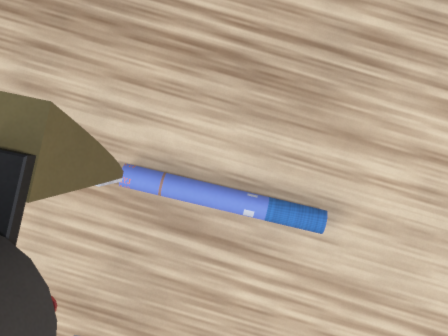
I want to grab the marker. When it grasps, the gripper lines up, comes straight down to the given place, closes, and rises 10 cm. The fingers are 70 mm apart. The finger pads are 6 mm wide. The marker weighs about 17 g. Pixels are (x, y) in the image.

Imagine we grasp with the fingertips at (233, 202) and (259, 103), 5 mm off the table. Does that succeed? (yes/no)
no
